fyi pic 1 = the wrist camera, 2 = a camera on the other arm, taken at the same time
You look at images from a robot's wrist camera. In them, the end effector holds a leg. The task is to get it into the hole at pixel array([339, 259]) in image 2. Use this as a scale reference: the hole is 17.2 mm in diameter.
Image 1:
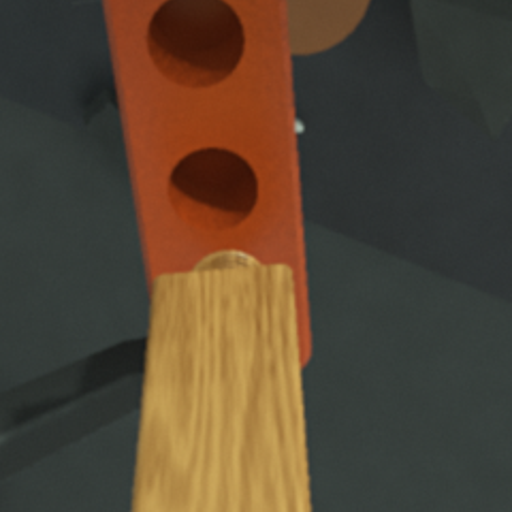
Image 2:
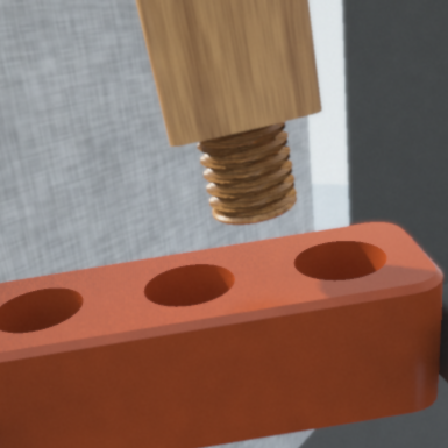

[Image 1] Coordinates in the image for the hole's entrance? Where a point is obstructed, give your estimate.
(227, 319)
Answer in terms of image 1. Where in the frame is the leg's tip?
(228, 287)
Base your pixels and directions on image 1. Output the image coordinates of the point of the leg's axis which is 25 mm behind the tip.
(228, 353)
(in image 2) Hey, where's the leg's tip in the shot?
(254, 208)
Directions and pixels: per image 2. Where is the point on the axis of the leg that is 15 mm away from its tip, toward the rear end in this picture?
(239, 124)
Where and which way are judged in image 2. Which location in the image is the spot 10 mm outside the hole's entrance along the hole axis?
(337, 209)
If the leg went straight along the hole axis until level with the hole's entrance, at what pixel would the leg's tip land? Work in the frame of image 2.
(261, 269)
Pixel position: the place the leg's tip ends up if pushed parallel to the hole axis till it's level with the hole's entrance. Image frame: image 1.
(228, 254)
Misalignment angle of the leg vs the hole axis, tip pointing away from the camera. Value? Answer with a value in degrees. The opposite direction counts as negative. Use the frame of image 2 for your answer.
0.4
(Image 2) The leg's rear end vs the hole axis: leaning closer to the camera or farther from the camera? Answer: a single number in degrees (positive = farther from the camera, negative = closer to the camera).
-0.4
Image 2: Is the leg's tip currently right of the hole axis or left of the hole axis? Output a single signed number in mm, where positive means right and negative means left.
-15
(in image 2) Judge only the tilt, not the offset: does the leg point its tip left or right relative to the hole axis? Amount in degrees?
4.1° right
